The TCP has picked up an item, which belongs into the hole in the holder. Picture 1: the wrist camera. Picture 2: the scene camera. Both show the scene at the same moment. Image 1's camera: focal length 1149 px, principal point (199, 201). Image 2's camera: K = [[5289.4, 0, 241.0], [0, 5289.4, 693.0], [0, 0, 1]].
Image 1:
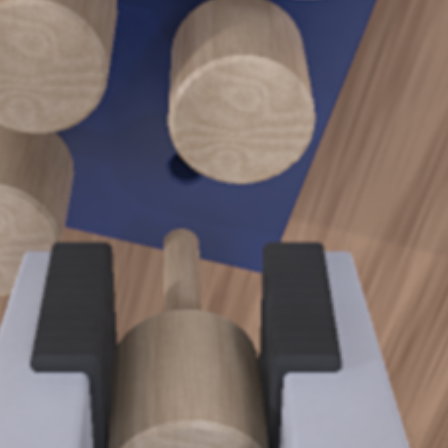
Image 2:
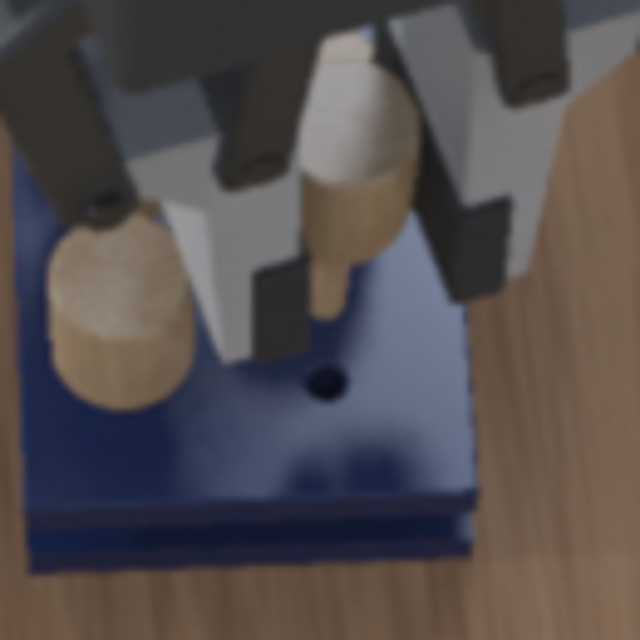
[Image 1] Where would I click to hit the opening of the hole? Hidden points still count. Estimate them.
(186, 168)

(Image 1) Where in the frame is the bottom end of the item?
(180, 243)

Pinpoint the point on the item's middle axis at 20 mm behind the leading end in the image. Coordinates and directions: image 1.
(185, 358)

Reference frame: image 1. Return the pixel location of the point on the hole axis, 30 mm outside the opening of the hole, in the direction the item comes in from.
(183, 313)

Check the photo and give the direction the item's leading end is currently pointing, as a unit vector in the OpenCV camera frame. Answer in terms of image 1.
[-0.04, -0.55, 0.83]

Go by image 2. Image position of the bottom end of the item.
(324, 301)

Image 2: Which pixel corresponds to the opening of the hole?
(326, 381)

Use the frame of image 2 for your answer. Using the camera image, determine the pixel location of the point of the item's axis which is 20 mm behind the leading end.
(336, 206)

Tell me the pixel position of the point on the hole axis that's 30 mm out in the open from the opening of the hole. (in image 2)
(332, 245)

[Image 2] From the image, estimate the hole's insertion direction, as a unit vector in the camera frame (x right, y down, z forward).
[-0.01, 0.41, 0.91]

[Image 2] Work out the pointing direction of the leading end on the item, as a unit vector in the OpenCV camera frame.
[-0.04, 0.40, 0.91]

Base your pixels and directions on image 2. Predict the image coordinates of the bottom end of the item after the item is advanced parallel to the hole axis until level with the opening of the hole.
(321, 379)

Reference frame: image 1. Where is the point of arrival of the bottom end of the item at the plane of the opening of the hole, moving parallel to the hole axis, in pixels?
(182, 165)

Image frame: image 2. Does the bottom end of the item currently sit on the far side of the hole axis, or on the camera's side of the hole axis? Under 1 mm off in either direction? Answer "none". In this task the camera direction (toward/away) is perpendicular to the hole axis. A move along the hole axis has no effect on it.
none

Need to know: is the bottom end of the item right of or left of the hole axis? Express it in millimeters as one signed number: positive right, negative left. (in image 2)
-0.6

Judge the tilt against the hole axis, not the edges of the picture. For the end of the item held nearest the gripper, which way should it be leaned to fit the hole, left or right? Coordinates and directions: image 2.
left
